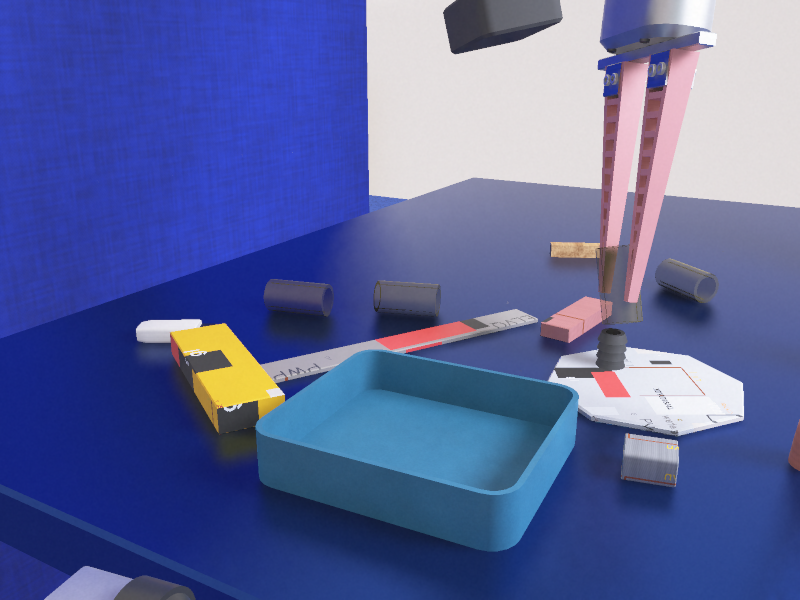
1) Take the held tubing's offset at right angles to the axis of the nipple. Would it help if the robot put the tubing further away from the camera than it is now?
No

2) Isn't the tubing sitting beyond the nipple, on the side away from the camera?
Yes

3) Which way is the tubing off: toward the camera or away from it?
Away from the camera, 2.4 mm.

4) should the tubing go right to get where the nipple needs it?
no

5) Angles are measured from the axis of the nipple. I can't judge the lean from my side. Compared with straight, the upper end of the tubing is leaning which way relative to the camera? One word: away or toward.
away

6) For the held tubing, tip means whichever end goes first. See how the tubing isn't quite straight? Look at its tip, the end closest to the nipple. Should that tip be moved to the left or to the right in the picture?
Left

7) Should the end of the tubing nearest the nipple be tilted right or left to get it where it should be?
left

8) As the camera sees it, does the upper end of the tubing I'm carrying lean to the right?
No
